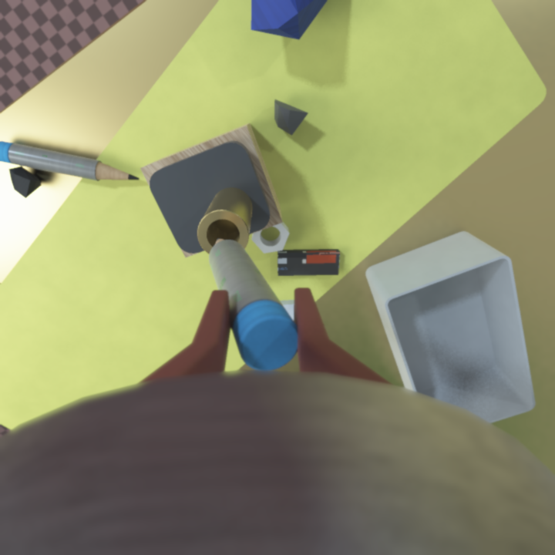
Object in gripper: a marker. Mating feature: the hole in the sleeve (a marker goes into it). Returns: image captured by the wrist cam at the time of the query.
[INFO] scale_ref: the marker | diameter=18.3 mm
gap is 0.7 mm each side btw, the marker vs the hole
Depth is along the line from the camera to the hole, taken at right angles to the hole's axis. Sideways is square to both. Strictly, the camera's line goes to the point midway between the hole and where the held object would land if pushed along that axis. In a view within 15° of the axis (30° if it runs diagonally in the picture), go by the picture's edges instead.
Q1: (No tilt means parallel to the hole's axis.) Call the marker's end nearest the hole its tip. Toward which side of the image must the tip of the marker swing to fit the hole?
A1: Right
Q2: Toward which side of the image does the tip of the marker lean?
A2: Left
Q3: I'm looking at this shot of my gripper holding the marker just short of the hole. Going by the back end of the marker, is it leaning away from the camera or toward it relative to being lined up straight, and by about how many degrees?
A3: Toward the camera, 8.0°
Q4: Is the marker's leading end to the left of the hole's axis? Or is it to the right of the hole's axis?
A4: Left
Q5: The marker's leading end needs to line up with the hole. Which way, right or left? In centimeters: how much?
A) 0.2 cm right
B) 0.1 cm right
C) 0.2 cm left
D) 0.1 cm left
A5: A
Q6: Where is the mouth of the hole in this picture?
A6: (223, 235)
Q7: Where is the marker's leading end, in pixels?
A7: (218, 239)
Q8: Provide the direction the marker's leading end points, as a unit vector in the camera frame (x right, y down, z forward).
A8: [-0.26, -0.34, 0.90]
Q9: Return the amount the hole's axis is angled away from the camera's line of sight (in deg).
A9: 18.7
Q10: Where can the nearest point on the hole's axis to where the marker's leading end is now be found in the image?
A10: (221, 239)
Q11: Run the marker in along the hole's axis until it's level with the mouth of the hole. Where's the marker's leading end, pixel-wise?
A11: (220, 235)
